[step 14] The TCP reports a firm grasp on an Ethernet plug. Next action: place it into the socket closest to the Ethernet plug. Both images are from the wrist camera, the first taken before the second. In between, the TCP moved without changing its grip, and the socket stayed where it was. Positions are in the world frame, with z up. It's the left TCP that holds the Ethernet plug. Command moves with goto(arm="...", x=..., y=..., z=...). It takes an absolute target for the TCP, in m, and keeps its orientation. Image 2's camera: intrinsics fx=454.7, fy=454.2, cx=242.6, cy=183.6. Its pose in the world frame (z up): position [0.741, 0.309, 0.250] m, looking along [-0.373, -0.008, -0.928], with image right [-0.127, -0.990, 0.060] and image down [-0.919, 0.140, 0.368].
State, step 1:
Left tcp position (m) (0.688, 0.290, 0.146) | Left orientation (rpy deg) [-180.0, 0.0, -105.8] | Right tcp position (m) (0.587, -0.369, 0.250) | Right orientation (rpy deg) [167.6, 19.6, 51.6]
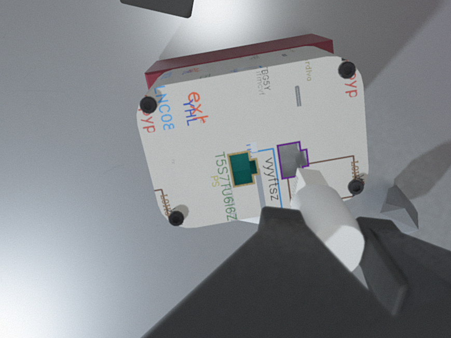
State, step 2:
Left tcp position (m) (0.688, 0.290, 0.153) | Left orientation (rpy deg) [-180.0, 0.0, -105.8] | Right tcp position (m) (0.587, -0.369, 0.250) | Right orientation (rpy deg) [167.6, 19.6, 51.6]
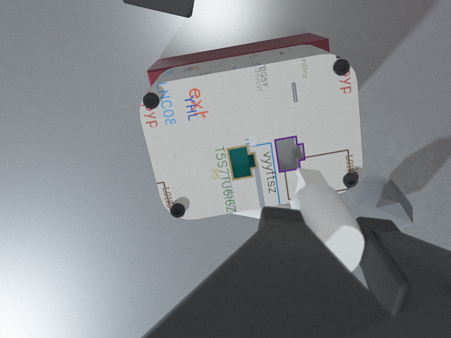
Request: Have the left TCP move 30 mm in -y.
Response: goto(arm="left", x=0.688, y=0.260, z=0.153)
